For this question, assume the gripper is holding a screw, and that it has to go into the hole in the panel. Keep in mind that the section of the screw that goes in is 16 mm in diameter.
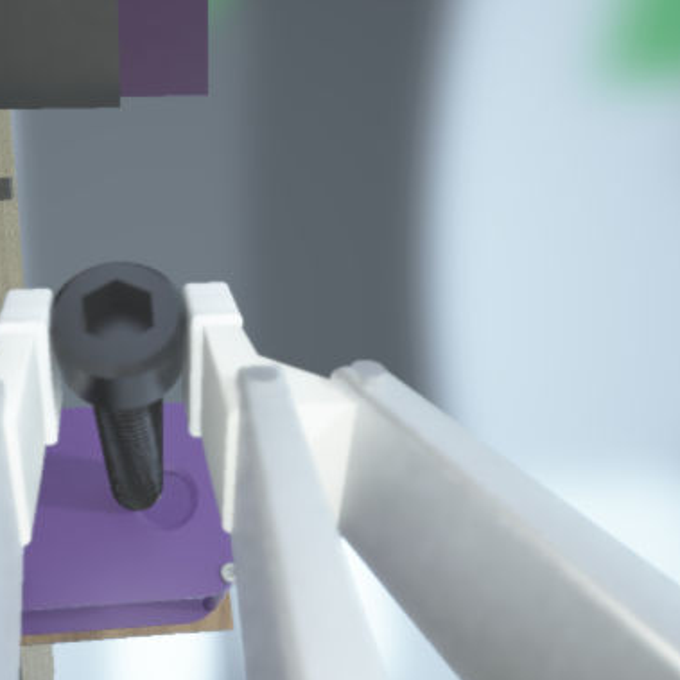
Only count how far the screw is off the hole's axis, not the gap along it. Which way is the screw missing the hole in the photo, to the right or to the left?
It's missing it to the left.
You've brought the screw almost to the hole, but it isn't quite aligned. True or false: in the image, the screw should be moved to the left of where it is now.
False
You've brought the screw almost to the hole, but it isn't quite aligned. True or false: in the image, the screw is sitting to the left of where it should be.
True
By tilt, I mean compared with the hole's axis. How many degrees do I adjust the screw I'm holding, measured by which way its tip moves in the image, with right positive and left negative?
-2°
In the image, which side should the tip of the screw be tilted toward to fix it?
Left
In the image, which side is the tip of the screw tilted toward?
Right
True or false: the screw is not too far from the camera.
False
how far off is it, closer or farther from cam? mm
farther, 1.2 mm
